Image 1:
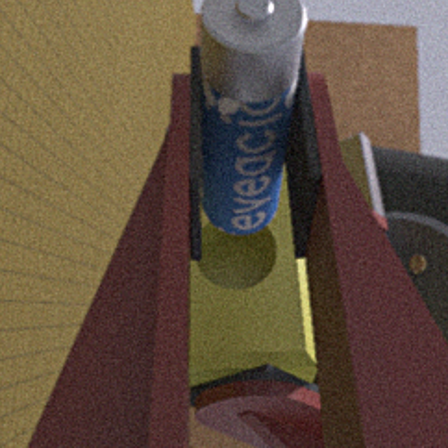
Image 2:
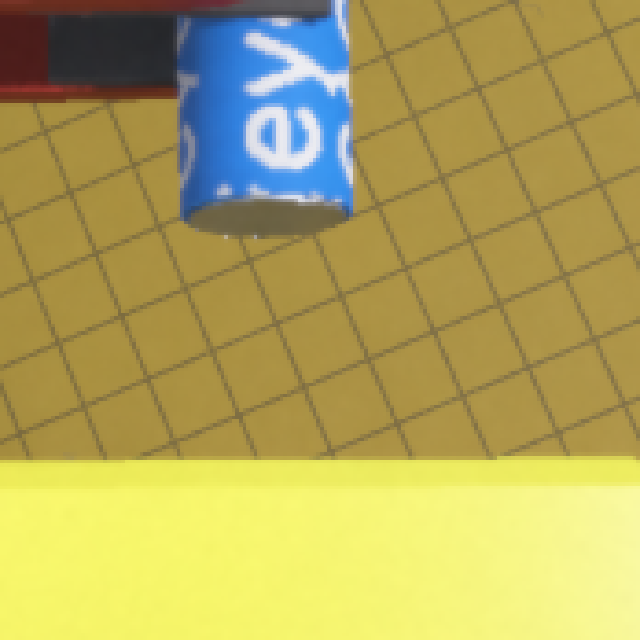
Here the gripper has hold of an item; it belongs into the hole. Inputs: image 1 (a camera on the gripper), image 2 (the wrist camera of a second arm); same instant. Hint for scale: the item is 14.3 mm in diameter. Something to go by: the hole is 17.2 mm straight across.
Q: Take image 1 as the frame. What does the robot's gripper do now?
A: It's lined up and straight, so slide it straight in.

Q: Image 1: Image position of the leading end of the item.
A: (239, 199)

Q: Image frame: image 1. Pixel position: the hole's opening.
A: (235, 249)

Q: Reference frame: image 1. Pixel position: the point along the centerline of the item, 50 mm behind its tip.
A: (253, 11)

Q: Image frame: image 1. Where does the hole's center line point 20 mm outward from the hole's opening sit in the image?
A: (239, 198)

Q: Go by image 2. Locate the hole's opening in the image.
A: (277, 472)

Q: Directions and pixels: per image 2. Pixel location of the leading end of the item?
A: (267, 219)

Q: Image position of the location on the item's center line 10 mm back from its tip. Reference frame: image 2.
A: (264, 101)

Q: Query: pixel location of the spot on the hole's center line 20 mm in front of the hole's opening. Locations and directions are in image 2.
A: (275, 230)

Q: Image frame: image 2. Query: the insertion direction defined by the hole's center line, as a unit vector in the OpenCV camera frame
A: [0.01, 1.00, -0.09]

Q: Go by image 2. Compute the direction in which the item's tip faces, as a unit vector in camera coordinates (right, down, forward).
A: [0.02, 1.00, -0.09]

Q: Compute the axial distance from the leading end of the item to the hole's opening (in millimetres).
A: 21 mm

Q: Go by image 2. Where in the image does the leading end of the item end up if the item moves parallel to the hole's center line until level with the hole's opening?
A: (269, 472)

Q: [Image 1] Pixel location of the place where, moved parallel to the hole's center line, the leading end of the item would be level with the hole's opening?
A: (235, 252)

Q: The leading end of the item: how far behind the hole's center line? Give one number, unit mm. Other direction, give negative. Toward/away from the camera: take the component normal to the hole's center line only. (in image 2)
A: 0
